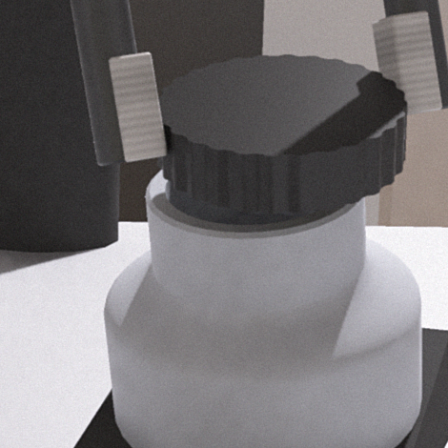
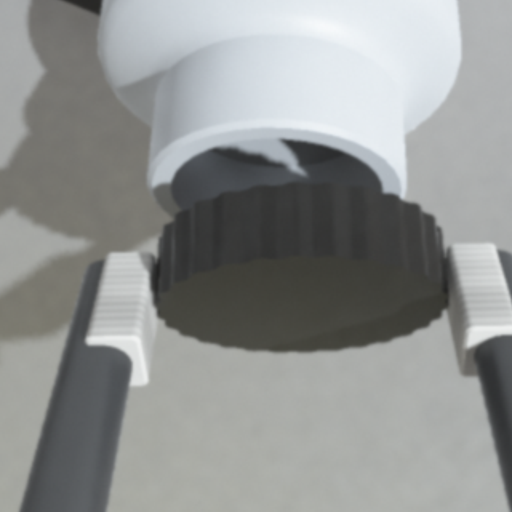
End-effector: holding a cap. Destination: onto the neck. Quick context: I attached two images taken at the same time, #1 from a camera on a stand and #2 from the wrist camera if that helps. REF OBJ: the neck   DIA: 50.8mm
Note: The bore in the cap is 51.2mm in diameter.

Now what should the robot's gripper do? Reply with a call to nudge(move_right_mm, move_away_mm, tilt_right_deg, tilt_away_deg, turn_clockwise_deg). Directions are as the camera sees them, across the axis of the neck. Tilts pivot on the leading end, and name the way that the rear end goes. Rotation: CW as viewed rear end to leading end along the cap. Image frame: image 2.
nudge(-4.8, -5.8, -2, -2, 0)
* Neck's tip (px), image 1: (254, 183)
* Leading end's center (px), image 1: (280, 156)
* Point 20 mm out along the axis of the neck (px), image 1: (249, 103)
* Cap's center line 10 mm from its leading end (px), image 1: (280, 116)
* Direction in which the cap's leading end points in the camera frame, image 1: [0.04, 0.88, 0.48]
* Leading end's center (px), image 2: (300, 246)
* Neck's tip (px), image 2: (277, 194)
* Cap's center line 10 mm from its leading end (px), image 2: (302, 294)
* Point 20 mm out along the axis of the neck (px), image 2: (274, 289)
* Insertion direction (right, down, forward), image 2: [0.00, -0.88, 0.47]
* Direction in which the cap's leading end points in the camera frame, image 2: [-0.03, -0.90, 0.44]
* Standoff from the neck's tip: 0.85 cm
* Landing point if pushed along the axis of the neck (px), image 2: (301, 208)
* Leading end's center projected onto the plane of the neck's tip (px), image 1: (282, 190)
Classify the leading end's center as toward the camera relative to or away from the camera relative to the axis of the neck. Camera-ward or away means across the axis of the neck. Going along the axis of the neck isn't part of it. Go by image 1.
Toward
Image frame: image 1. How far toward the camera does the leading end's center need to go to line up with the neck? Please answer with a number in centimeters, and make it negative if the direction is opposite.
-0.41
